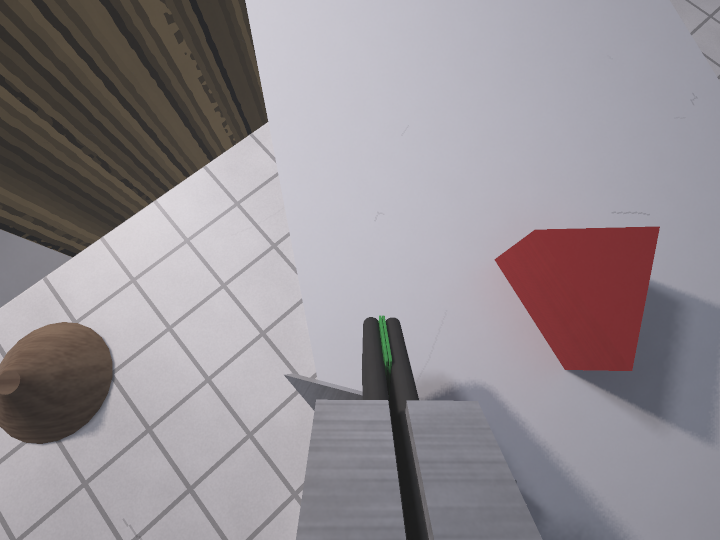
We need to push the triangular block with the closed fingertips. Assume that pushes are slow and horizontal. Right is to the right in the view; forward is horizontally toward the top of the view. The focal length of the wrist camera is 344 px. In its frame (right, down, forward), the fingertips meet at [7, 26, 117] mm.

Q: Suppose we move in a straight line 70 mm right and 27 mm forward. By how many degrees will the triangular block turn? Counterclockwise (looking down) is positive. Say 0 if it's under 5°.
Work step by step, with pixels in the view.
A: The push goes from [380, 345] to [571, 270].
In the view, it goes mostly right.
The center of mass is at [575, 284]. Projected to the push's height, it's at [584, 280].
The push's line passes above the center of mass.
Pushing right, above the center of mass, turns it clockwise.
Answer: -28
